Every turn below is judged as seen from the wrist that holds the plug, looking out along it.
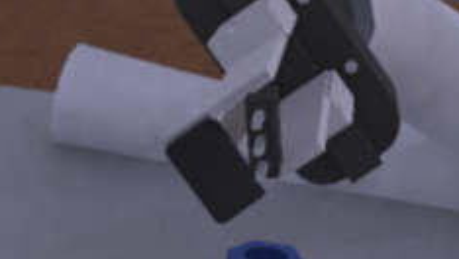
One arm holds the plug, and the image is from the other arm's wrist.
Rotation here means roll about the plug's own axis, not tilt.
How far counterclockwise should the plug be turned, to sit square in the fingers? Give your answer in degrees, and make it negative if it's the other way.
-32

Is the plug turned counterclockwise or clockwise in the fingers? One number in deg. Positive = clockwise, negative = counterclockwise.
-32
